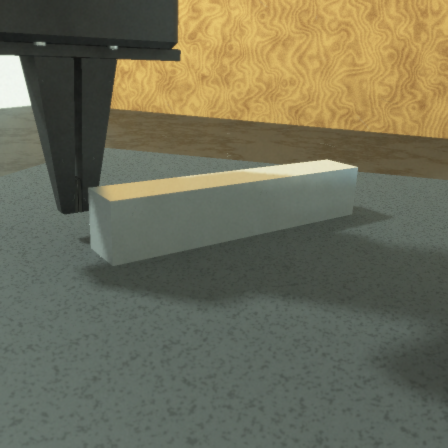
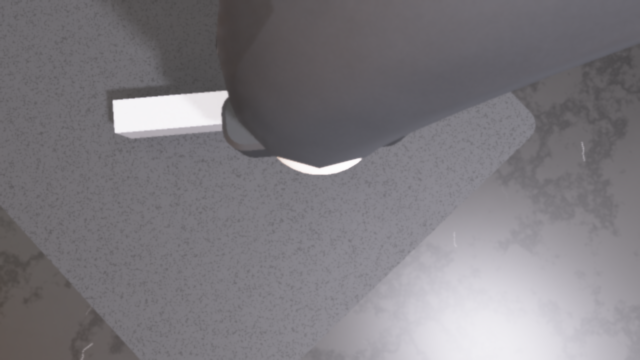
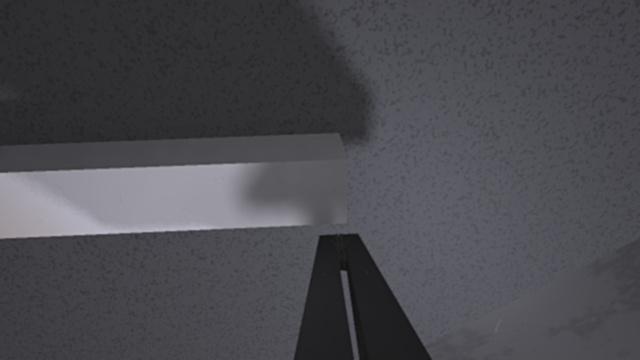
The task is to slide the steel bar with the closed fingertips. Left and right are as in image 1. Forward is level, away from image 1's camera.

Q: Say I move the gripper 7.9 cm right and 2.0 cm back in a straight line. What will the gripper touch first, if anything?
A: The steel bar
